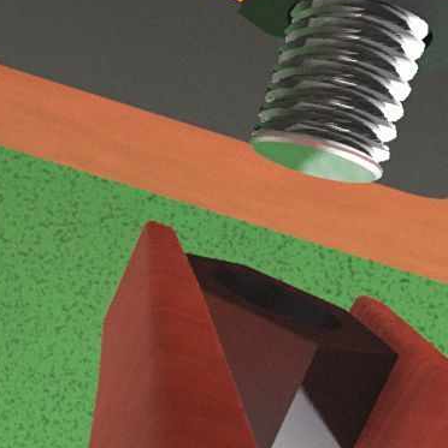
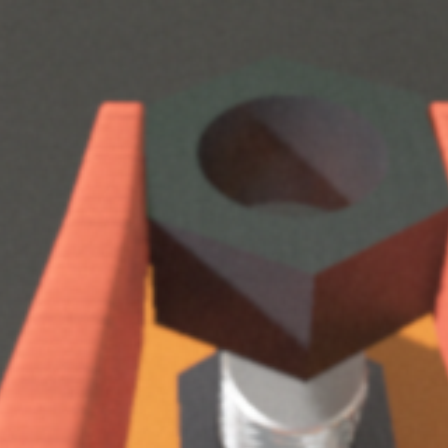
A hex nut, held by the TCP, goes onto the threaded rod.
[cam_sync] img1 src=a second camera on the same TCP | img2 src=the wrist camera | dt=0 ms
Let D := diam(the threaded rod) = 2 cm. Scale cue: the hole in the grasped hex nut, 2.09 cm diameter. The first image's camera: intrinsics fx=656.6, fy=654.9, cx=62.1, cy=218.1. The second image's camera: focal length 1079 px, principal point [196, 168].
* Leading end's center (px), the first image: [274, 297]
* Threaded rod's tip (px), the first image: [312, 162]
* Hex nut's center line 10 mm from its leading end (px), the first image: [250, 354]
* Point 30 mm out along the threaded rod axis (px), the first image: [249, 352]
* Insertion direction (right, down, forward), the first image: [0.32, -0.95, 0.03]
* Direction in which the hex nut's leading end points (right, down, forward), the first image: [0.33, -0.92, -0.20]
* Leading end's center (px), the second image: [286, 261]
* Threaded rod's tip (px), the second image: [295, 362]
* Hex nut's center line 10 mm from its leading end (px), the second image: [289, 199]
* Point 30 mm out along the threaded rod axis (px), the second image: [315, 242]
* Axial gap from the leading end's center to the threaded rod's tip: 20.9 mm
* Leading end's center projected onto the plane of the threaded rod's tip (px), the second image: [276, 341]
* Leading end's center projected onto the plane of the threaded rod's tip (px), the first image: [317, 169]
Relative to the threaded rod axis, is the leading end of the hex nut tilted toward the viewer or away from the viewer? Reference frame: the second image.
Toward
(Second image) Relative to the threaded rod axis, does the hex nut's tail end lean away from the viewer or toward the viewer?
Away
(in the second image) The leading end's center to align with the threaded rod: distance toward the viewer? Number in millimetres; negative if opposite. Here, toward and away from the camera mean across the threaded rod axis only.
+2.6
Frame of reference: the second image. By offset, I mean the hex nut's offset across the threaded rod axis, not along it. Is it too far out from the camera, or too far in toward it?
Too far out from the camera, 2.6 mm.
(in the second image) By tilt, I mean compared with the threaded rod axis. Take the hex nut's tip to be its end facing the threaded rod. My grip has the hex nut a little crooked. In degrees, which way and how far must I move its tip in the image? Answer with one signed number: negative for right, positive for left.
3°
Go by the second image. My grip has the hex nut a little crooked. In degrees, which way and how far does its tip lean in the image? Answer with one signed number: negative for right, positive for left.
-3°
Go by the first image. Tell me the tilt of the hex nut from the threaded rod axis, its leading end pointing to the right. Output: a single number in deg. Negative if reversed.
+5
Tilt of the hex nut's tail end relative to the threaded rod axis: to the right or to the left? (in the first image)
Left
